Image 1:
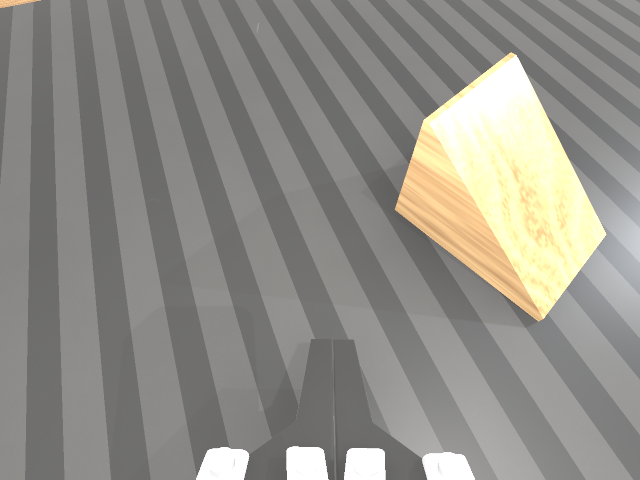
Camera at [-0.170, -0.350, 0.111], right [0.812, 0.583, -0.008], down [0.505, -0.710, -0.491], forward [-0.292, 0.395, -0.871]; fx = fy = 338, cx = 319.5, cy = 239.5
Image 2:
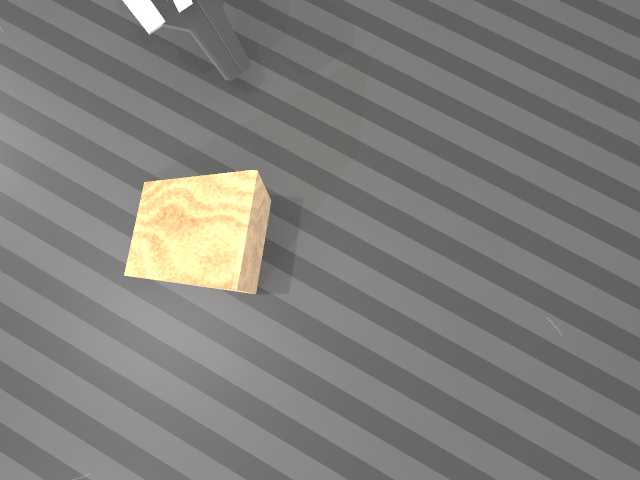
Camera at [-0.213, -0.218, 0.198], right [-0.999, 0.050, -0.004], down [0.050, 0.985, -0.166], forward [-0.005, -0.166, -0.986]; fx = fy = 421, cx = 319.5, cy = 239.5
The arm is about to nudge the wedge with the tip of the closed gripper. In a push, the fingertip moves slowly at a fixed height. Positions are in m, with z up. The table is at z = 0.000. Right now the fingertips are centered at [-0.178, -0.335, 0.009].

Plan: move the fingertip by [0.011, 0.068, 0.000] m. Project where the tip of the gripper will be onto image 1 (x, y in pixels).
[465, 218]

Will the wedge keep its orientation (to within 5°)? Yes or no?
Yes

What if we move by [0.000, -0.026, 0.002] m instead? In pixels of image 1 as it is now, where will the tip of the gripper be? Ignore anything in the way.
[272, 448]

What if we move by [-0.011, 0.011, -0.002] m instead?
[322, 310]

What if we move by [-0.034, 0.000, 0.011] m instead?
[236, 282]
